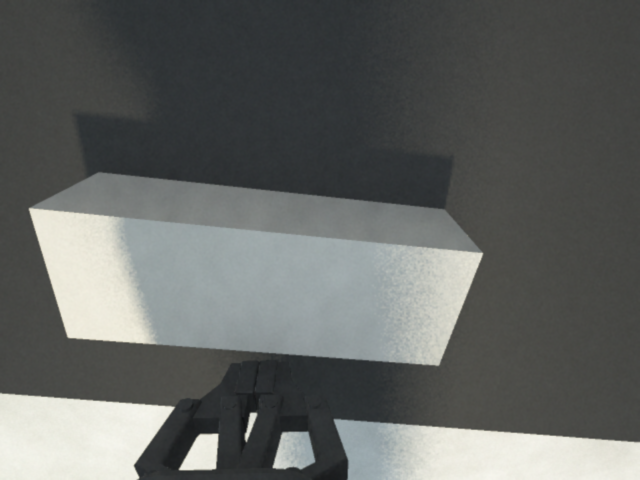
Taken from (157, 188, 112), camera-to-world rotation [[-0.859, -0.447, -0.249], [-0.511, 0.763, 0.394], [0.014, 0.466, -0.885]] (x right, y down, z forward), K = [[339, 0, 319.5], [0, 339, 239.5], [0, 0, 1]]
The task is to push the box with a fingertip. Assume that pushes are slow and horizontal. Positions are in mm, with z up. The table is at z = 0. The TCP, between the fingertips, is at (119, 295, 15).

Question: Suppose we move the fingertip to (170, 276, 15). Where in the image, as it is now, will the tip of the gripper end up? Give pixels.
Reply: (154, 285)

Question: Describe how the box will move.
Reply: It slides, and turns clockwise by about 15° (seen from above).

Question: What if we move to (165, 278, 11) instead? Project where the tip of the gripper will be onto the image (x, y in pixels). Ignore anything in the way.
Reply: (169, 288)
